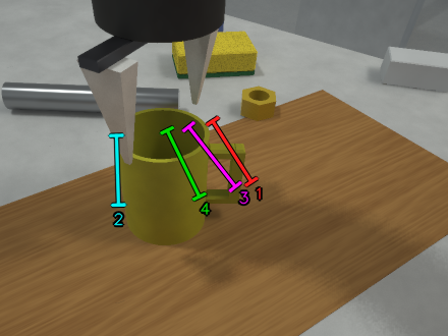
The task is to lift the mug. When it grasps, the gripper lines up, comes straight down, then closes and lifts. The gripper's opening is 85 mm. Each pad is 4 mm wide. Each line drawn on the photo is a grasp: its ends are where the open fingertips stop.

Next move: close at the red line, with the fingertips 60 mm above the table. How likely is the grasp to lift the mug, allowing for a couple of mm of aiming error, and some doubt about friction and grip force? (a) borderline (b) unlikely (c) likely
c
